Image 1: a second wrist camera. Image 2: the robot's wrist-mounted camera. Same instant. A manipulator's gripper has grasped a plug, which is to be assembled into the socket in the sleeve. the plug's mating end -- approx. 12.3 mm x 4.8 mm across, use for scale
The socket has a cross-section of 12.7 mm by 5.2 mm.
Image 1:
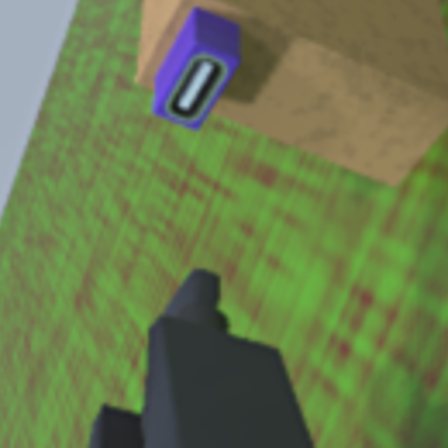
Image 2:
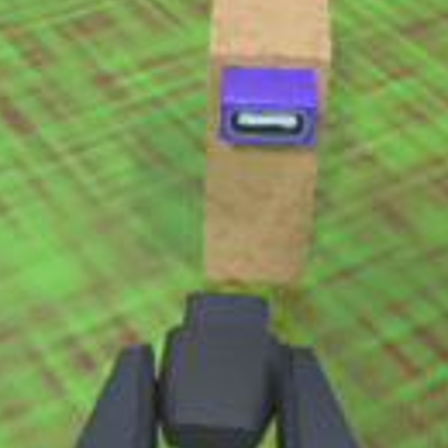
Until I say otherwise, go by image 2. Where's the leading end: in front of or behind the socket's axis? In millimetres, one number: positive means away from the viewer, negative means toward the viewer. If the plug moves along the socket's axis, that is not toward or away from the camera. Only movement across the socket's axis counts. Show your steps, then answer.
Image 2: leading end at [228, 303], socket at [267, 123]
Image 1: leading end at [192, 293], socket at [195, 88]
Let g be the gap along the axis, d the offset away from image 2's camera, and s the offset to the right in image 2
s ≈ -5.6 mm
In image 2 it looks 26.3 mm out along the axis: 0.59 g + 0.81 d + 0.02 s = 26.3
In image 1 it looks 0.5 mm across the axis (right is positive): 0.93 d + 0.38 s = 0.5
Solving: g = 40.9 mm, d = 2.8 mm
Answer: 2.8

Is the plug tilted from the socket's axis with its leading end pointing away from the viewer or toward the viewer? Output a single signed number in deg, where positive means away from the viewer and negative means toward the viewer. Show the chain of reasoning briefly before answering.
If it were straight, the plug would be seen about 46° from end-on
It's seen about 44° from end-on
Its rear end leans 46 - 44 = 2° toward the viewer, so its leading end points away from the viewer
Answer: 2

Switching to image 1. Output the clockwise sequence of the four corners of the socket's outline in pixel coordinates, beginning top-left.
[198, 54], [226, 66], [193, 121], [166, 110]

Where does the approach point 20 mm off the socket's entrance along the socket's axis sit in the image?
[193, 168]

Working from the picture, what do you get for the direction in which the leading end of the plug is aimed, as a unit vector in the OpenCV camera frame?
[0.08, -0.80, 0.60]

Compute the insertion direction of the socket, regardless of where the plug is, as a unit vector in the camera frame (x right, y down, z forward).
[0.03, -0.77, 0.64]

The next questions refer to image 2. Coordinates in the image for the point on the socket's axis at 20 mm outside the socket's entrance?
[266, 198]

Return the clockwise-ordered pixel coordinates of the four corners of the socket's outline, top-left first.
[231, 109], [305, 112], [302, 137], [229, 133]

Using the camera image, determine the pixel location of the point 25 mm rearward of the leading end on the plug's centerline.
[211, 434]

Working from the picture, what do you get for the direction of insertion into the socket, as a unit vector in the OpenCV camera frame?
[0.04, -0.74, 0.67]

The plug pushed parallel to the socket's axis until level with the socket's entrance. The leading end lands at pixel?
[234, 136]

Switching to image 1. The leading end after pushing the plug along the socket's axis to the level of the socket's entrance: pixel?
[197, 118]

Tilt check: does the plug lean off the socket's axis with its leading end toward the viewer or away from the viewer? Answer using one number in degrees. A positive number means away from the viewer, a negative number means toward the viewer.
-3
